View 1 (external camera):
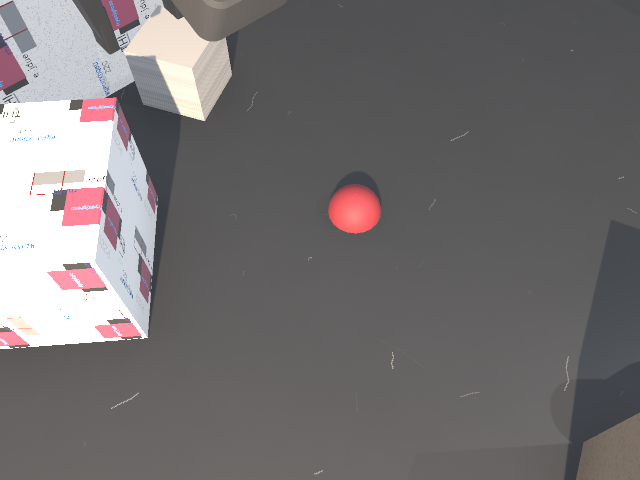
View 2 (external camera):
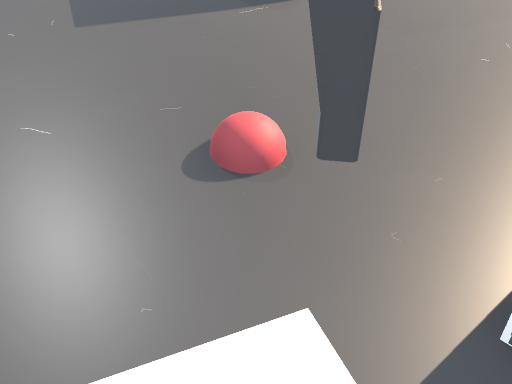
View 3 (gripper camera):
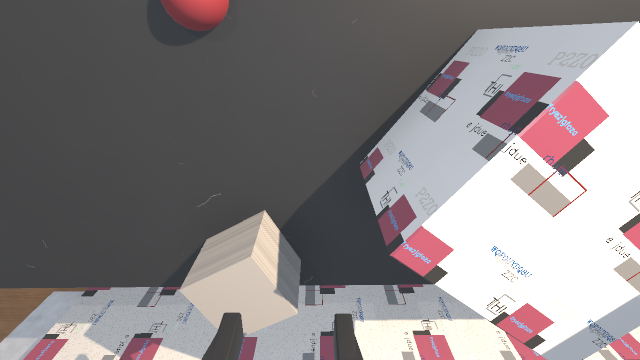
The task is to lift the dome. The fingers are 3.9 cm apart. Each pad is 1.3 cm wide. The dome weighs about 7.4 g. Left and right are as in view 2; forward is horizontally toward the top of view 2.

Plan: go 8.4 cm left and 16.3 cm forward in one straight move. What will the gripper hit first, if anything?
Nothing
